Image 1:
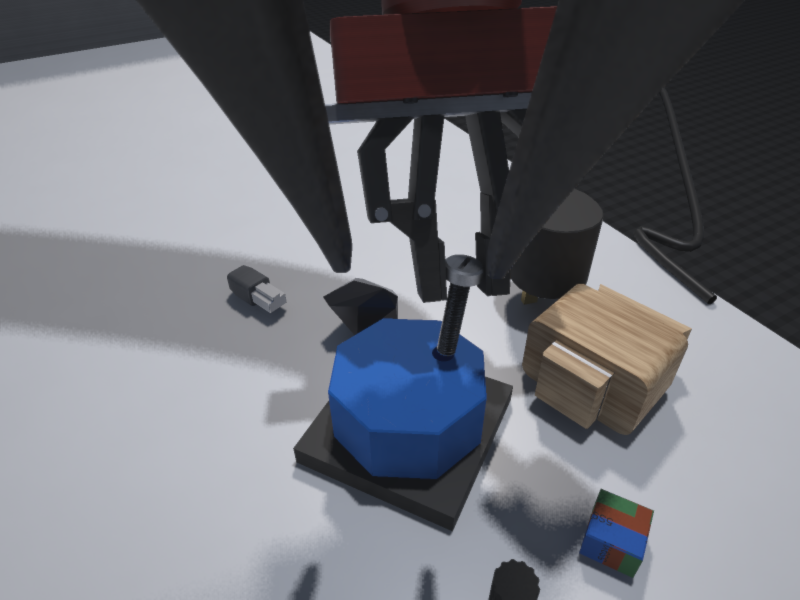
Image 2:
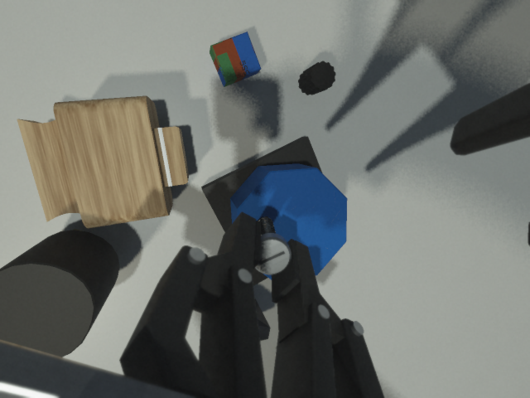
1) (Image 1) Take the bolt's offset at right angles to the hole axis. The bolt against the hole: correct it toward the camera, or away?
away
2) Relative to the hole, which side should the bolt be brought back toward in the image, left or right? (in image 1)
Left
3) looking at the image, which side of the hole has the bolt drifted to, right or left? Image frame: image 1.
right
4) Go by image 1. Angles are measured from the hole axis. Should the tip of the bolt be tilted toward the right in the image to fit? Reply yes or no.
yes
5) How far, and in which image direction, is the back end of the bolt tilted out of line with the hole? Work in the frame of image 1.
7.1° to the right
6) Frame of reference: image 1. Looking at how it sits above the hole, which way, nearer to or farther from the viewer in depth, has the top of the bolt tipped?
Away from the viewer
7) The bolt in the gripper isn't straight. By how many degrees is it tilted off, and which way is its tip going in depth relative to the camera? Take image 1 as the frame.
8.1°, tip toward the camera
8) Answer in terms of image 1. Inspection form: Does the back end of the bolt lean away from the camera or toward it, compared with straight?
The back end leans 8.1° away from the camera.
